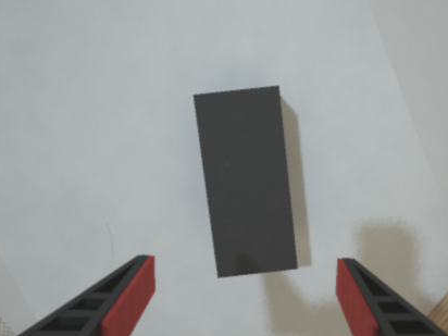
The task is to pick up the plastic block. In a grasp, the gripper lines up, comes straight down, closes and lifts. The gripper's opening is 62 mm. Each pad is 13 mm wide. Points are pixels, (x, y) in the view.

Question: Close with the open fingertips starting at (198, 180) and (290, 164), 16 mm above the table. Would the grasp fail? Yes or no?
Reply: No
